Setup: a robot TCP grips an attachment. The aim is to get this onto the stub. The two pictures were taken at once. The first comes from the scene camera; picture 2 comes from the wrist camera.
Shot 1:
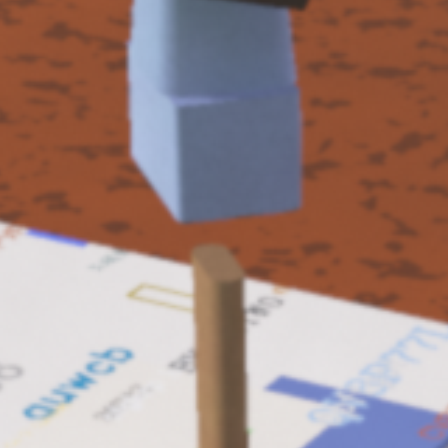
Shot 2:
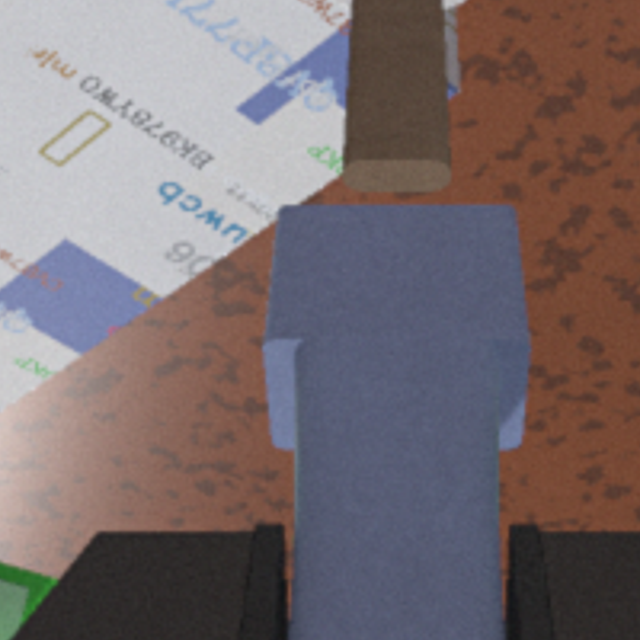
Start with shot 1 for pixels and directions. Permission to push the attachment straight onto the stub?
Yes. It's lined up and straight, so slide it straight on.
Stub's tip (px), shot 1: [218, 262]
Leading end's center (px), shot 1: [216, 183]
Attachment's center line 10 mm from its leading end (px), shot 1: [212, 63]
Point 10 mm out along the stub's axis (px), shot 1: [214, 145]
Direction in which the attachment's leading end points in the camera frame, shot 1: [-0.05, 0.87, 0.50]
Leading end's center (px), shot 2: [396, 256]
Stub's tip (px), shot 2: [396, 176]
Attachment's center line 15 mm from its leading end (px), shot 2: [396, 486]
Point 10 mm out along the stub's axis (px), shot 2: [396, 299]
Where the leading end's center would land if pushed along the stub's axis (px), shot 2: [397, 176]
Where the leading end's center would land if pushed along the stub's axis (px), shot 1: [218, 262]
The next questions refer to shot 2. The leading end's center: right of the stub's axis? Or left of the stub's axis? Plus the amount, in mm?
0.0 mm
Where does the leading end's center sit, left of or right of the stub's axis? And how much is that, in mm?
0.0 mm
